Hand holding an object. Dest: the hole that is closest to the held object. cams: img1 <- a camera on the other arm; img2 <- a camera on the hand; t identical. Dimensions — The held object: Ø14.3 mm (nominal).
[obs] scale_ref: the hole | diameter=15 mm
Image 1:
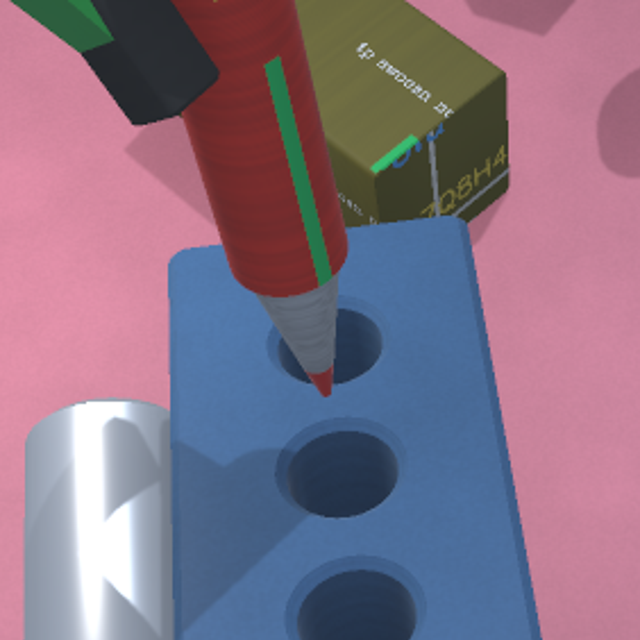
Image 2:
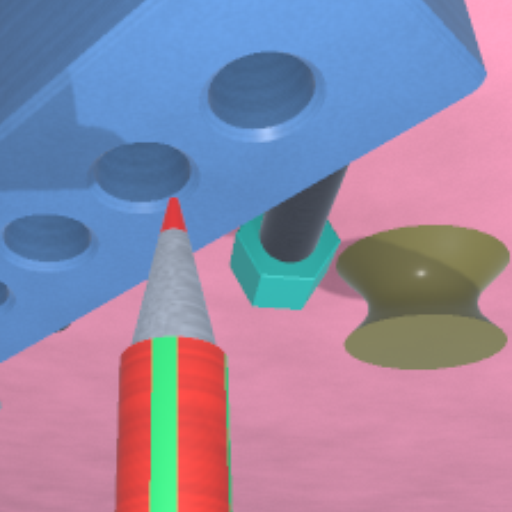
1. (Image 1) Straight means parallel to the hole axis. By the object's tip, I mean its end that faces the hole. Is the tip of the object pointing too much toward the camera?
No
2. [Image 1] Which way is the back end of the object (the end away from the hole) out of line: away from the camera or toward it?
Toward it
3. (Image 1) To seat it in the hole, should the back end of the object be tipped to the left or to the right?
right
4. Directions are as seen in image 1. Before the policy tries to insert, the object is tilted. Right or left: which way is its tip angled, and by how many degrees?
Right, 3 degrees
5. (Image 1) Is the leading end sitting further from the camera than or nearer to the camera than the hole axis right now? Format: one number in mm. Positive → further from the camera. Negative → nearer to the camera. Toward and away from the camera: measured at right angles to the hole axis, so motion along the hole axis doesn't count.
6.5
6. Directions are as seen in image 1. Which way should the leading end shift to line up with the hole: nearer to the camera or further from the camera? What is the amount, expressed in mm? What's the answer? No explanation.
Nearer, 6.5 mm
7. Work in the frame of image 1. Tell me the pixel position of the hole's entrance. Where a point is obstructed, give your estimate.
(341, 467)
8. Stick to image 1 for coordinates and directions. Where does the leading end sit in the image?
(326, 392)
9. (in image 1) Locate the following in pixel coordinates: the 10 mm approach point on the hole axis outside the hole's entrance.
(331, 417)
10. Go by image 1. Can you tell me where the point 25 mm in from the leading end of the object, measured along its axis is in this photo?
(290, 259)
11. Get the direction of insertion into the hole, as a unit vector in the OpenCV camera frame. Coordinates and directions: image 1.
[0.05, 0.59, 0.80]
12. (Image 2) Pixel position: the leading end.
(173, 199)
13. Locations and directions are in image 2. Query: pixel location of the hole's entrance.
(143, 180)
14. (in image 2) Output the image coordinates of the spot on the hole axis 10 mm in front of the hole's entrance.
(146, 233)
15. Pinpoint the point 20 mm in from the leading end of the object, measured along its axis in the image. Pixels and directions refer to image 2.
(173, 320)
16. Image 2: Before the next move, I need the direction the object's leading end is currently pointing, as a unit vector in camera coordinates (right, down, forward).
[0.00, -0.89, 0.46]
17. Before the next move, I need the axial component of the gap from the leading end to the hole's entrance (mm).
7.7 mm
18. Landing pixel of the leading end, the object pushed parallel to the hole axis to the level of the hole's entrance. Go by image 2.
(170, 158)
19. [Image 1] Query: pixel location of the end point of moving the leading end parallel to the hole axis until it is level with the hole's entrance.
(333, 431)
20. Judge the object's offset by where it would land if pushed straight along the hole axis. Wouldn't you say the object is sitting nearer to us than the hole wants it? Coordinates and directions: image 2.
Yes
